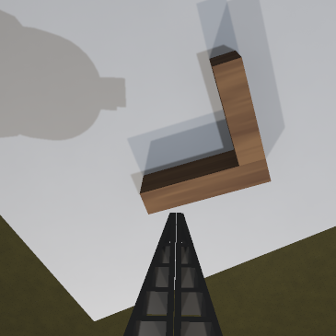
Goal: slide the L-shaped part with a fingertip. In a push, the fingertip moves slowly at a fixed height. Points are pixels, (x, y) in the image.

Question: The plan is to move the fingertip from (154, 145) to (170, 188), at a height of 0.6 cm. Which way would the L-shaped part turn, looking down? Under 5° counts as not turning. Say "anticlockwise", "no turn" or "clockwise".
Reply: anticlockwise
